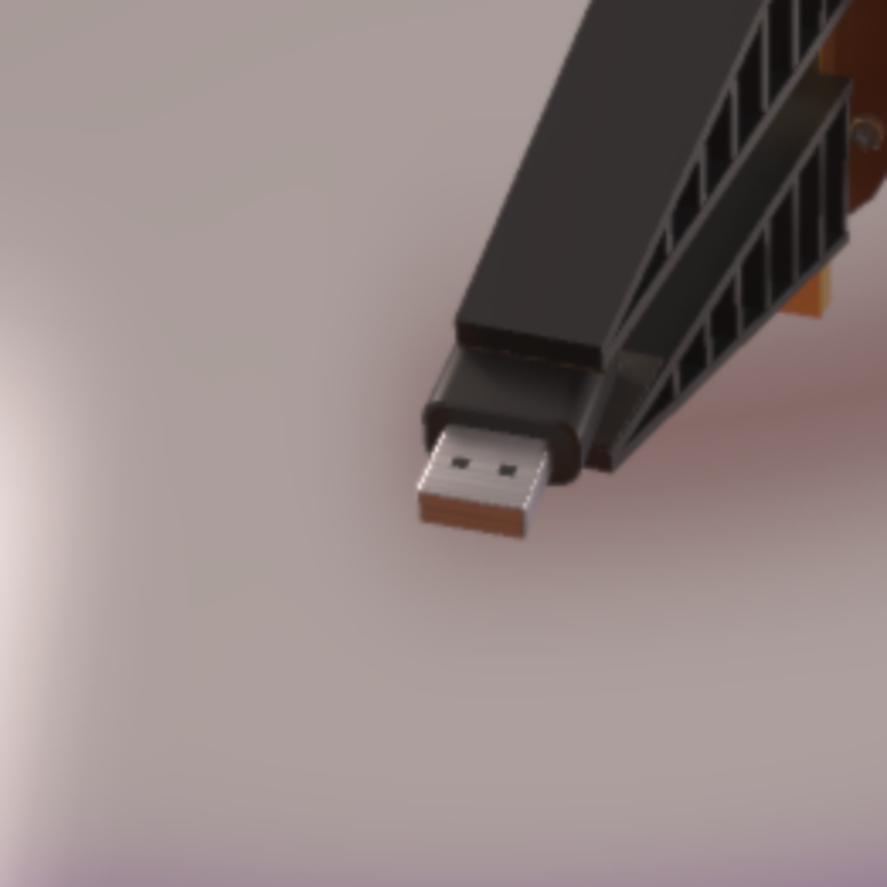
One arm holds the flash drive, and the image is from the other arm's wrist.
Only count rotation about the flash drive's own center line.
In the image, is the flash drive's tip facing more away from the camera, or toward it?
Toward
